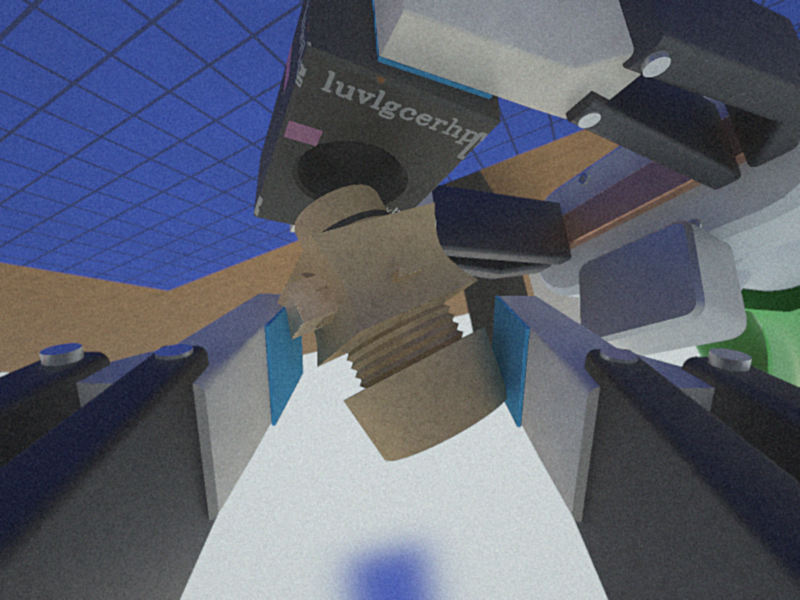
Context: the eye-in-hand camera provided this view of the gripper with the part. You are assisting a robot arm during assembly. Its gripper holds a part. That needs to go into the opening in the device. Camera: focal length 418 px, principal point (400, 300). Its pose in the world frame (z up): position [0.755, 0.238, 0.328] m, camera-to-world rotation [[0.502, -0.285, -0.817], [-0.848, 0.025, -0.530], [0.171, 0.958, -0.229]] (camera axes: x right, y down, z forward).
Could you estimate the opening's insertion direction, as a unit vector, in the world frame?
[0.00, -0.19, -0.98]

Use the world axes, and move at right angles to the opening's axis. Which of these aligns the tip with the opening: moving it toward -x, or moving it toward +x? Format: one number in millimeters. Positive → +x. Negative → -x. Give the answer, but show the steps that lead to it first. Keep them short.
Move to the right ≈ 3.5 mm, along [0.37, -0.91, 0.17]
Move further from the camera ≈ -5.1 mm, along [-0.93, -0.36, 0.07]
x: 3.5 × 0.37 + -5.1 × -0.93 = 6.0 mm
=> 6.0

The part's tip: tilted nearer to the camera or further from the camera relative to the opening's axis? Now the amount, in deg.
5 deg nearer

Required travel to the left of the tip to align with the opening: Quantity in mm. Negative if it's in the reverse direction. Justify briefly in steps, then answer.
Tip at (335, 211), opening at (351, 179)
Gap along the axis ≈ 6.0 mm
Pushed straight in, it lands at (336, 190)
Its miss has a component of 14.3 px to the left
Scale that way ≈ 4.04 px/mm
Offset = 14.3 / 4.04 = 3.5 mm
=> -3.5

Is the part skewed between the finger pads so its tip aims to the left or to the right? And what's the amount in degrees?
28 deg left

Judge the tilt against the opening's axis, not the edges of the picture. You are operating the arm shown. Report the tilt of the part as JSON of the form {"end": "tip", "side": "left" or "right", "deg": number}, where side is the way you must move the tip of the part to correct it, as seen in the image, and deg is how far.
{"end": "tip", "side": "right", "deg": 28}

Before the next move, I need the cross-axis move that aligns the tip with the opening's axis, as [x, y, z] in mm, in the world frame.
[6.1, -1.4, 0.3]

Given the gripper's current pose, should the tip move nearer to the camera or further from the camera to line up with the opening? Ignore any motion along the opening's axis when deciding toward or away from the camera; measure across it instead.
nearer

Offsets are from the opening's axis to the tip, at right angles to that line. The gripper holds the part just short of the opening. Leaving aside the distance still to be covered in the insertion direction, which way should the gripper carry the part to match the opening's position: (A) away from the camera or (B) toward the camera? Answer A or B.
B

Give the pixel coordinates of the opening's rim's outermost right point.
(403, 183)

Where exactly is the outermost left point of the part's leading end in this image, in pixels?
(295, 227)

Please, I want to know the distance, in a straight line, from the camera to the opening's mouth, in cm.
10.7 cm

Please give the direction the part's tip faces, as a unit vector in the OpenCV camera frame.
[-0.46, -0.88, 0.14]

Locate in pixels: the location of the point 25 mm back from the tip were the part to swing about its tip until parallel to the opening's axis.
(331, 305)
